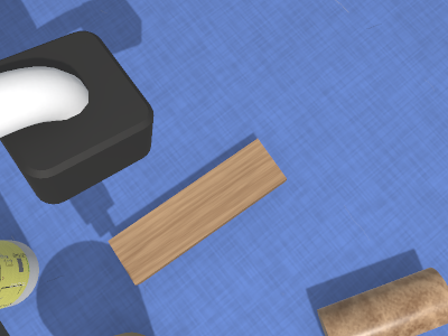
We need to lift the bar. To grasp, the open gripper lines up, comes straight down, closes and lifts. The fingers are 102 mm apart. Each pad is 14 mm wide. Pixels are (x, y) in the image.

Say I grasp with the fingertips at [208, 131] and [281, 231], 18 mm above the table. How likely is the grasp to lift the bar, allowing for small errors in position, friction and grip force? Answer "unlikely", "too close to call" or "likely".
unlikely
